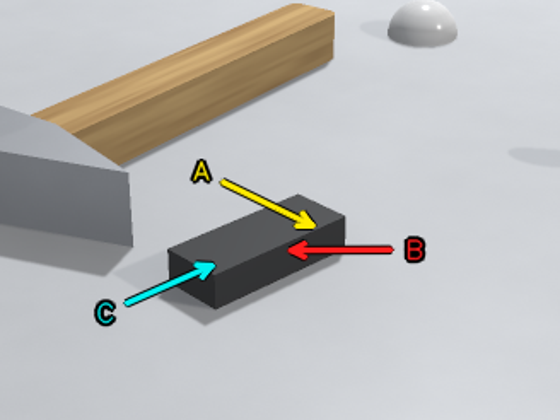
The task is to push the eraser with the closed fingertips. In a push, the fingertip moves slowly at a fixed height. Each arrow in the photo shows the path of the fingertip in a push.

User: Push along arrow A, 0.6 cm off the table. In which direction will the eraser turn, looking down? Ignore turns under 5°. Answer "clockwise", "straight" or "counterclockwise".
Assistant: clockwise
